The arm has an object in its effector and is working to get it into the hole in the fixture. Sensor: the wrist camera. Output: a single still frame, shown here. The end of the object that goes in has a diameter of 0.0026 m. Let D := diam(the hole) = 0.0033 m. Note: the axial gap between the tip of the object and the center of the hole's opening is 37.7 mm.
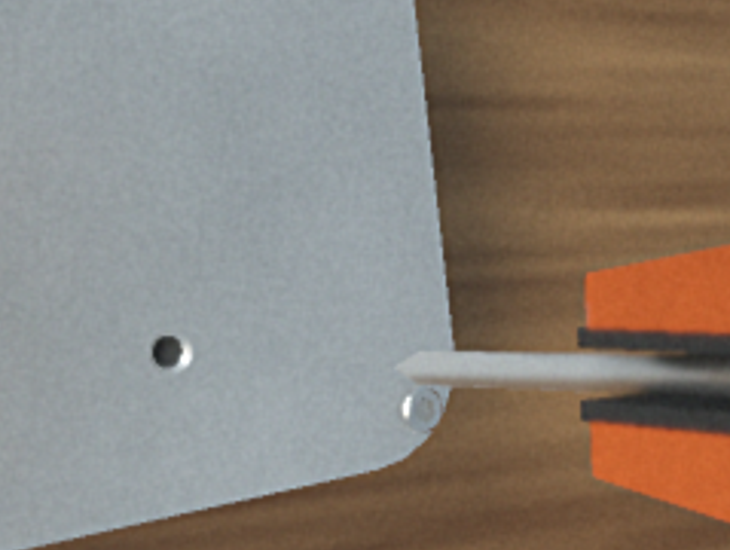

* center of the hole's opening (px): [170, 352]
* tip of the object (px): [397, 367]
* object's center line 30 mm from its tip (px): [625, 373]
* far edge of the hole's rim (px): [185, 353]
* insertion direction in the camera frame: [-0.49, 0.03, 0.87]
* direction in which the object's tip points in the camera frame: [-0.46, 0.07, 0.88]
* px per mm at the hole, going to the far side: 9.2
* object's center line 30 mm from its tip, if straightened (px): [637, 391]
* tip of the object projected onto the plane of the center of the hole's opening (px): [201, 347]
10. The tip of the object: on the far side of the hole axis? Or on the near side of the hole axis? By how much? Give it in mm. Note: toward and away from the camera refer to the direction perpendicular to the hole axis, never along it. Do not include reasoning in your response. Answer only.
far side, 3.4 mm
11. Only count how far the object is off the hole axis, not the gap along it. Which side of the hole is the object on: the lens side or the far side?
the far side
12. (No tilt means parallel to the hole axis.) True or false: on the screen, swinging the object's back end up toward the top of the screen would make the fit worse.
True
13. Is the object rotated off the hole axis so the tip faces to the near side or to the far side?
far side
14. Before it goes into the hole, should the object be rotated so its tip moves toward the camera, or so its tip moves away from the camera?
It should be rotated so its tip moves toward the camera.
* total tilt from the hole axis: 3.0 degrees
